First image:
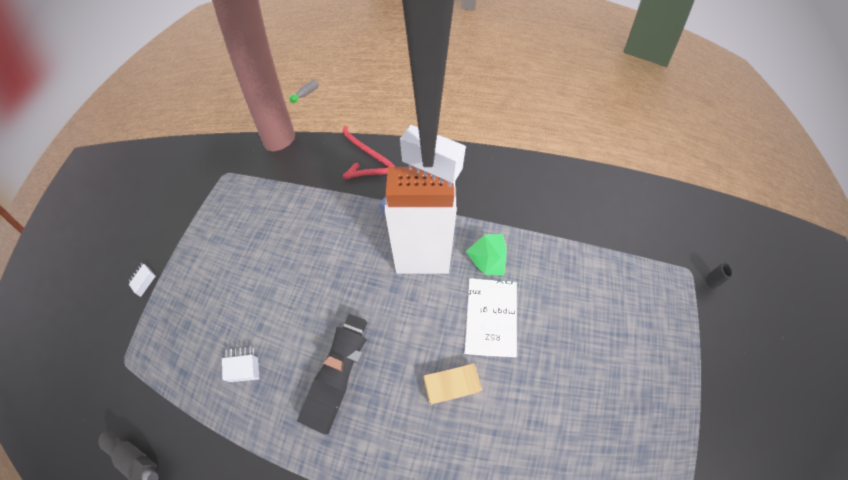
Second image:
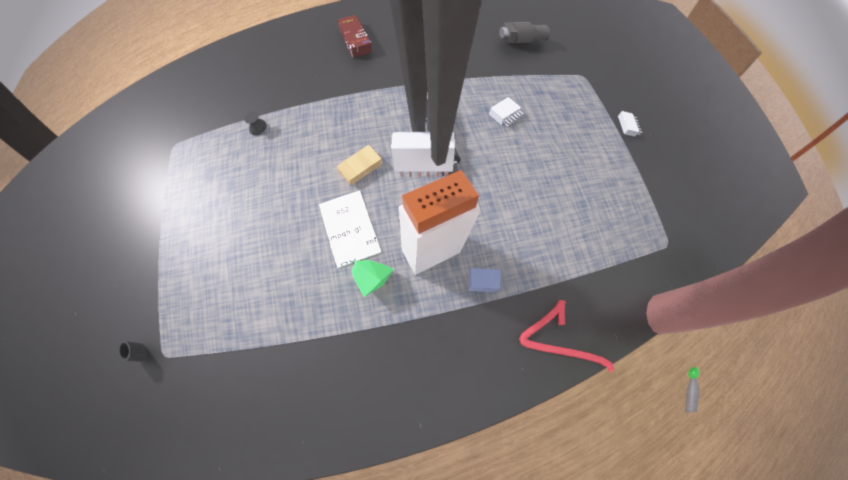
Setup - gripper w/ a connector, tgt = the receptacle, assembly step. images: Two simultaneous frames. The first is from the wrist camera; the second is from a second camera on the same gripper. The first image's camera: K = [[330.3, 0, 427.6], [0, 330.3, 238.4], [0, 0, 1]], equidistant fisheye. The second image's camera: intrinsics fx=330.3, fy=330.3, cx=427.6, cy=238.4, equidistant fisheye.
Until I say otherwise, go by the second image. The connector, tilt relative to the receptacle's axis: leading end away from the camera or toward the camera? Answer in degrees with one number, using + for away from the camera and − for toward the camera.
-1
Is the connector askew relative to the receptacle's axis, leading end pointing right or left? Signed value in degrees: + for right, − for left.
0
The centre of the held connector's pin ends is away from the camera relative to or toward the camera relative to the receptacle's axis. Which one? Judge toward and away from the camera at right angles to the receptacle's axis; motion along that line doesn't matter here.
Away
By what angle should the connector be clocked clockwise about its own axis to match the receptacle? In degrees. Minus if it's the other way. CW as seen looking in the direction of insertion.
-28
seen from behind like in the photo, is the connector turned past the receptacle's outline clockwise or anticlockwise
clockwise
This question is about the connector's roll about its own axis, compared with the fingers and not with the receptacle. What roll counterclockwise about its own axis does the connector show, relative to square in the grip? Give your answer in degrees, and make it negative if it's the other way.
-28
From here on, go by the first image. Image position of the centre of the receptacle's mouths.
(420, 180)
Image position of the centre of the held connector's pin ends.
(431, 173)
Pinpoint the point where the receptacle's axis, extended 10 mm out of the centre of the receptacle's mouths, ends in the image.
(420, 170)
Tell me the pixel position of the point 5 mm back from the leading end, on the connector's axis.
(432, 168)
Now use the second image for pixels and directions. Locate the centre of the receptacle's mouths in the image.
(440, 195)
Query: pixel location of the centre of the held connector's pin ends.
(423, 172)
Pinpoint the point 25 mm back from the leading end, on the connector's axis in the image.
(423, 143)
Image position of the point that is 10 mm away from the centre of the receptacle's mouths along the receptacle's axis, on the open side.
(441, 185)
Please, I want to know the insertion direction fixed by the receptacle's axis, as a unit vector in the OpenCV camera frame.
[0.00, 0.43, 0.90]
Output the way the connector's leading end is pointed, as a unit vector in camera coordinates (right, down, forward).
[0.01, 0.44, 0.90]
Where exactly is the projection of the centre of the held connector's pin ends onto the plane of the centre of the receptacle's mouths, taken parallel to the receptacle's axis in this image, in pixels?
(424, 189)
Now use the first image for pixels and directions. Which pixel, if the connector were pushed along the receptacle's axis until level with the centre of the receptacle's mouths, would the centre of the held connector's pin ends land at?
(431, 190)
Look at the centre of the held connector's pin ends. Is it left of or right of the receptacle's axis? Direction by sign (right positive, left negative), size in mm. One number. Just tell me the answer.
7
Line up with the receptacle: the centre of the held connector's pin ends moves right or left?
Left
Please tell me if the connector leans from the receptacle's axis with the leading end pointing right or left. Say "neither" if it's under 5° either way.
neither
